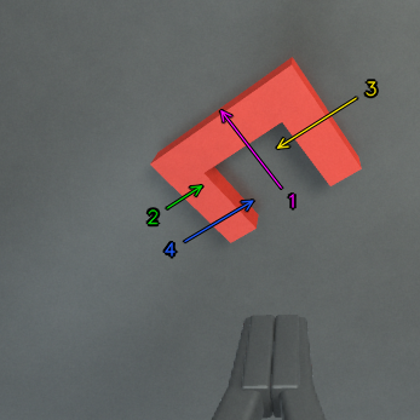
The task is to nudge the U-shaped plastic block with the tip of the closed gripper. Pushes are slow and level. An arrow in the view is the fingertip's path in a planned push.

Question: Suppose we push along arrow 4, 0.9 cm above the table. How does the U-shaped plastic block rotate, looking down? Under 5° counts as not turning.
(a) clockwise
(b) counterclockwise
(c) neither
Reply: b

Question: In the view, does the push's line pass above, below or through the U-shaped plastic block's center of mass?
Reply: Below it

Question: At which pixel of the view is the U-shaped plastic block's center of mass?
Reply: (250, 151)

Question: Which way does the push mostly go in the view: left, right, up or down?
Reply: right

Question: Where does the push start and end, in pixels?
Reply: From (184, 241) to (252, 201)
